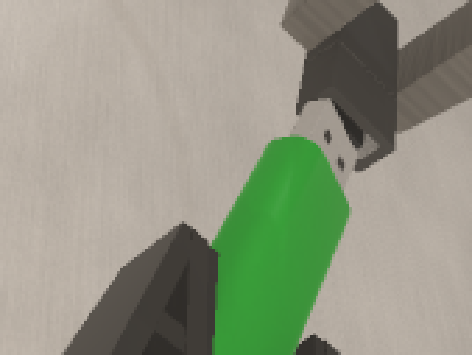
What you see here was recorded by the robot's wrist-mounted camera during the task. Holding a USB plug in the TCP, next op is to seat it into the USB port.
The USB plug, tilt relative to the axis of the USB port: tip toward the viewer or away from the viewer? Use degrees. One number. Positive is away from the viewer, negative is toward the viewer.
-4
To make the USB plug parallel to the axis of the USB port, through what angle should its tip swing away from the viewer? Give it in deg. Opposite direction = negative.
4
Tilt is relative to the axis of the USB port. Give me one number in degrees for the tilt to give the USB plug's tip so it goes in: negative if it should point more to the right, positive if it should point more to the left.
+13°
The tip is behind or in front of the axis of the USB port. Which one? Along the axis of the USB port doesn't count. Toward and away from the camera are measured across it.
in front
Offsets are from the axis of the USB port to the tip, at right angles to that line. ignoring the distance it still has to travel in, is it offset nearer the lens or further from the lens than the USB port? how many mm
nearer the lens, 2.0 mm
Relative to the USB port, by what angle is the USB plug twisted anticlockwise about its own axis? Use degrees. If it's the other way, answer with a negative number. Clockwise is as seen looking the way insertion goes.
-18
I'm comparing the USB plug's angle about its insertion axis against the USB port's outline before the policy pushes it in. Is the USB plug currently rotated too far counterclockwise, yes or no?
No.
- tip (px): (332, 128)
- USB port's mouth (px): (345, 130)
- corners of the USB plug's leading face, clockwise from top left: (306, 100), (330, 97), (359, 156), (335, 159)
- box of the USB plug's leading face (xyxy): [306, 97, 359, 159]
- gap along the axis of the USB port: 2.6 mm
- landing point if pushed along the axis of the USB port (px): (334, 118)
